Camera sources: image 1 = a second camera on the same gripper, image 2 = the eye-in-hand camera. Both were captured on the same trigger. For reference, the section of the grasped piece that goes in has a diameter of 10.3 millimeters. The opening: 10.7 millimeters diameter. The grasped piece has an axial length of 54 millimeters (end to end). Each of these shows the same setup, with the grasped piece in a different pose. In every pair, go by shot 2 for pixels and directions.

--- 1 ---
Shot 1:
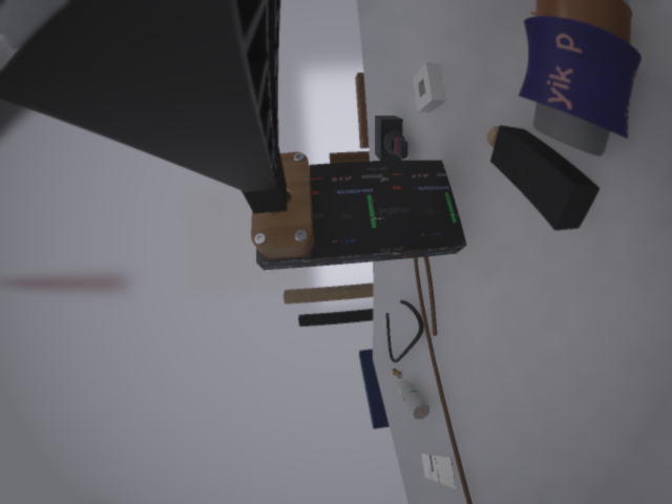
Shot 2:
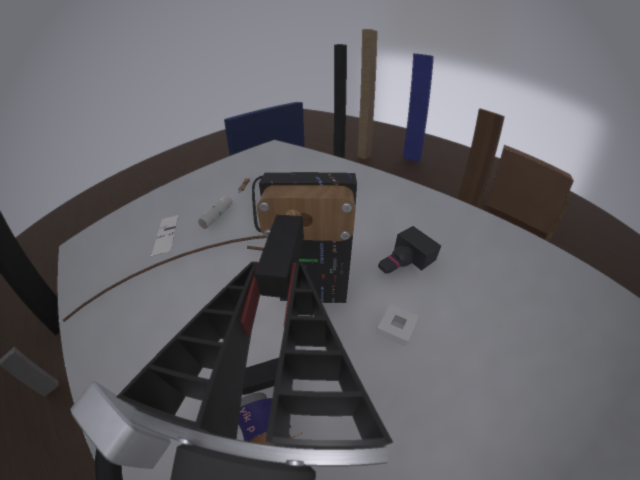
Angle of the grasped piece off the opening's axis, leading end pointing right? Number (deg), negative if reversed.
2.5
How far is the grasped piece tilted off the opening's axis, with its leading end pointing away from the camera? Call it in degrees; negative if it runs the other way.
-3.8
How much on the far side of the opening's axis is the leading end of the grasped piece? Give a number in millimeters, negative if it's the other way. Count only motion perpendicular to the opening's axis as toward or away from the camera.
-2.9

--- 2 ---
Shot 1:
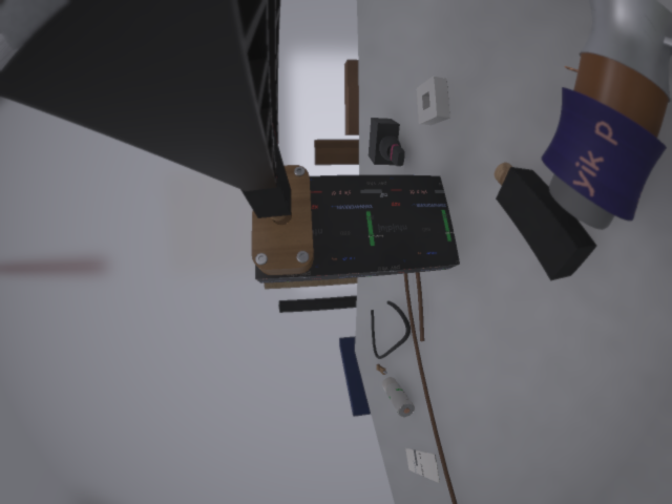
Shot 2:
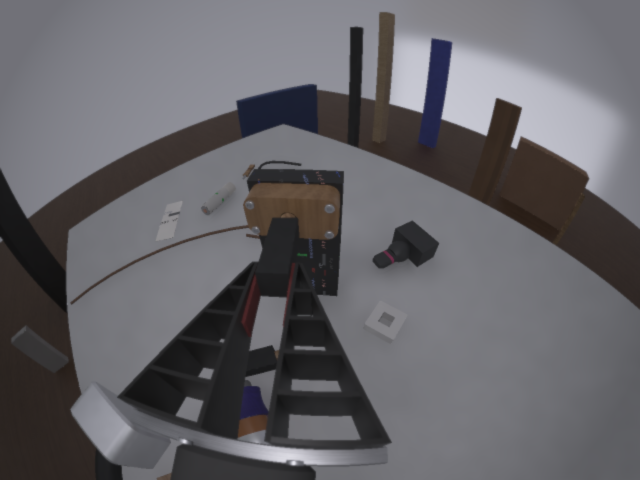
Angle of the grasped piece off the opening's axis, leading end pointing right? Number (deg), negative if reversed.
-2.7
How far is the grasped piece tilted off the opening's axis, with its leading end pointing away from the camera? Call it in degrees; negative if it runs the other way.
6.4
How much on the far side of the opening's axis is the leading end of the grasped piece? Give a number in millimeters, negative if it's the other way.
-1.7

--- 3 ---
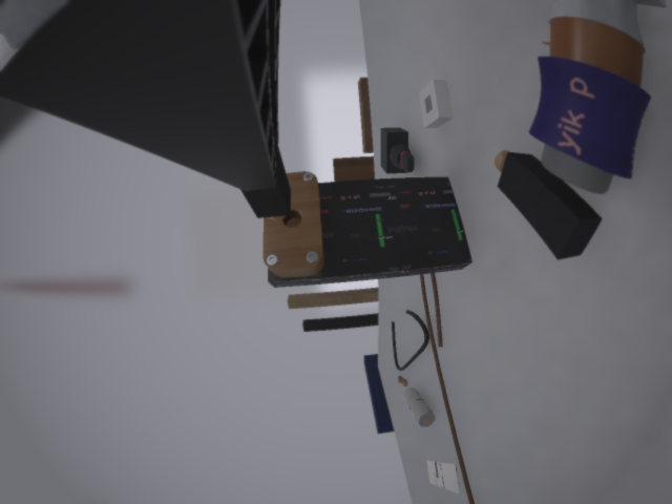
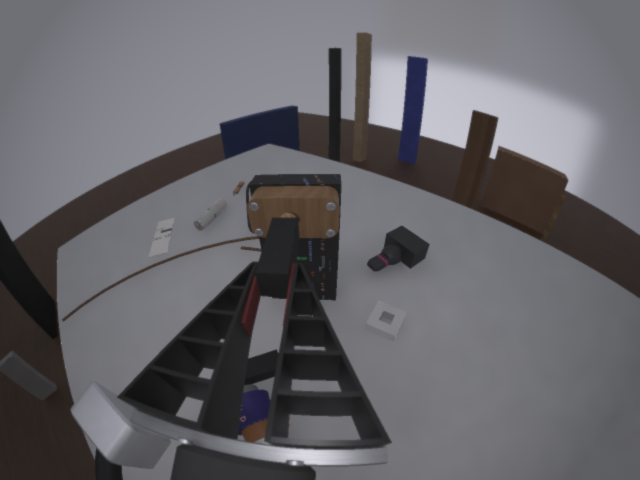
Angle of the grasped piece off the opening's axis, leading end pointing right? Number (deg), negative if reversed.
-0.1
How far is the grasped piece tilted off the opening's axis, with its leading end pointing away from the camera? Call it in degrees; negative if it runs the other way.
-0.2
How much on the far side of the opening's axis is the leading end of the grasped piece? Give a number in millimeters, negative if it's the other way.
-5.9

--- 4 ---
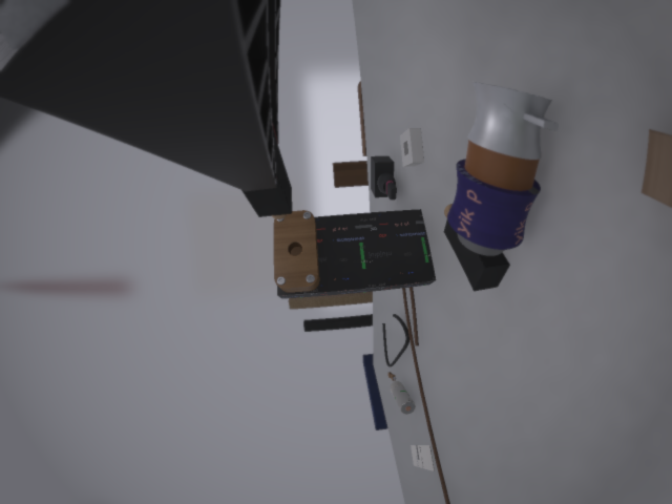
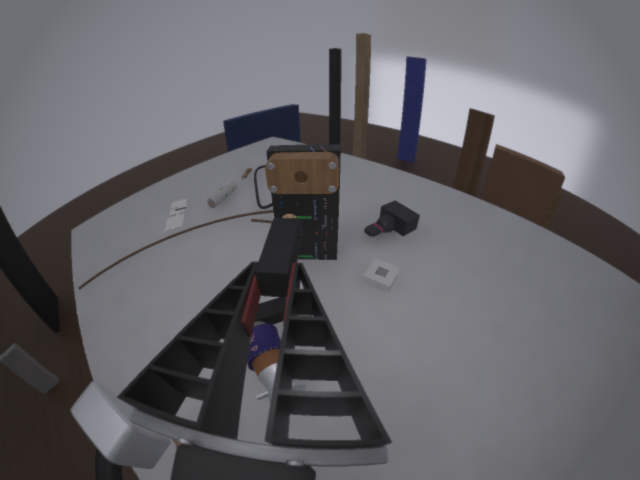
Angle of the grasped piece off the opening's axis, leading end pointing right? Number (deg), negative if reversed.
1.2
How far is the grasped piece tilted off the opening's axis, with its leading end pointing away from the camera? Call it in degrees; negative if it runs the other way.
0.4
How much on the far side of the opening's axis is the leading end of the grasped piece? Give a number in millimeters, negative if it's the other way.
1.3
